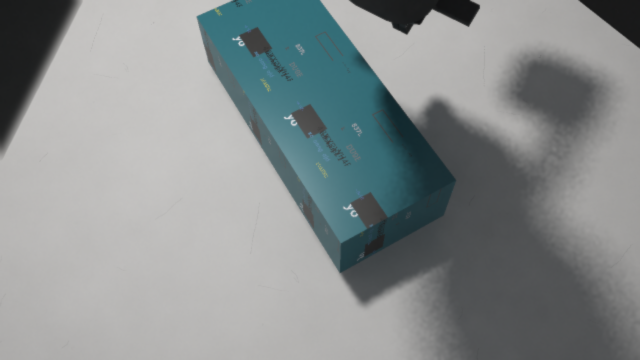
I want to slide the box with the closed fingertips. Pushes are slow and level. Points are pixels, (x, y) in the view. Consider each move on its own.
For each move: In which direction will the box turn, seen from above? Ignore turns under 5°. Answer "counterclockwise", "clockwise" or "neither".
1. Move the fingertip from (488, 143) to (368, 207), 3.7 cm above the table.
clockwise
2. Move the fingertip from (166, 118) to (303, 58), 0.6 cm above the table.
clockwise
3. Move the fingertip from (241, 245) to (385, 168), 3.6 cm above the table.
counterclockwise
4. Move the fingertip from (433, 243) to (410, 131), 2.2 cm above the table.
counterclockwise
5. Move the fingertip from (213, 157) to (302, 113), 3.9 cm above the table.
neither
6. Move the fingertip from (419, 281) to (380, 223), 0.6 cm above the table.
neither
